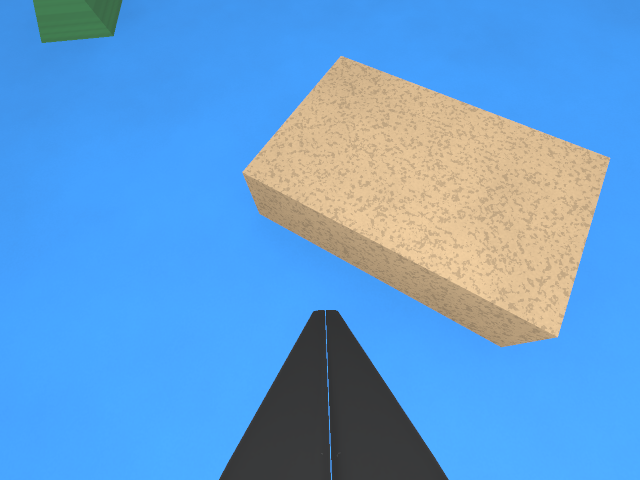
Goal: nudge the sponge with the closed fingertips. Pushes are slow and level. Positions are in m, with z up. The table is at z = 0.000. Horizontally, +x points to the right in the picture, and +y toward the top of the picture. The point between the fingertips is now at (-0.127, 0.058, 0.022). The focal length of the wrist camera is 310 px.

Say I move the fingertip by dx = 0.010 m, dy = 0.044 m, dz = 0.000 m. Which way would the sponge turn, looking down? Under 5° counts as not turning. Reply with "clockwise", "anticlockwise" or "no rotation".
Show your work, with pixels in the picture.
The push goes from (325, 315) to (352, 192).
In the picture, it goes mostly up.
The center of mass is at (414, 189). Projected to the push's height, it's at (419, 178).
The push's line passes left of the center of mass.
Pushing up, left of the center of mass, turns it clockwise.
Answer: clockwise

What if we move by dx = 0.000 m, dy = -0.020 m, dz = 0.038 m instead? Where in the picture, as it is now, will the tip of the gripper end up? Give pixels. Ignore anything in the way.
(324, 396)

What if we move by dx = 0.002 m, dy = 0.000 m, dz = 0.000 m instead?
(330, 314)
